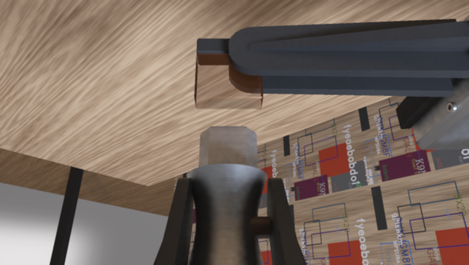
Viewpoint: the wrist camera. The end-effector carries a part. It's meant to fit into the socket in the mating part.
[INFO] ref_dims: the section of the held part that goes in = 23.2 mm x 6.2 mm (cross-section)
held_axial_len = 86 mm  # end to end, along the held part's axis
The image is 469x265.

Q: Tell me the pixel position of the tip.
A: (228, 129)

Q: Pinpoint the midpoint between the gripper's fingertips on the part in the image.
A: (230, 190)

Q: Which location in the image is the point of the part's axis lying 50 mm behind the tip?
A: (225, 260)

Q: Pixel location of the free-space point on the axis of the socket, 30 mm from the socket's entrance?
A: (228, 175)

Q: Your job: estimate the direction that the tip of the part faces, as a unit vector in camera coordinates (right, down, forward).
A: [0.01, -0.90, 0.44]

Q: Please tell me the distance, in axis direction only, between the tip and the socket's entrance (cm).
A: 0.81 cm

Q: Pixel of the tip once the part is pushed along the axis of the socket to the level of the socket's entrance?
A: (228, 111)

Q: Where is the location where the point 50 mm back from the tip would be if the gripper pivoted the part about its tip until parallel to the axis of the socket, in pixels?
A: (227, 260)

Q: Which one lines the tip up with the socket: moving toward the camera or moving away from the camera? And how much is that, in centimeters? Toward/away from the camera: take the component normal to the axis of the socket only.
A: toward, 0.66 cm

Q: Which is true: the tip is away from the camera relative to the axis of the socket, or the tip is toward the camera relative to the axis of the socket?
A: away

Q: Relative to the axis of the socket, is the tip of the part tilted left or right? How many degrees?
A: right, 1°
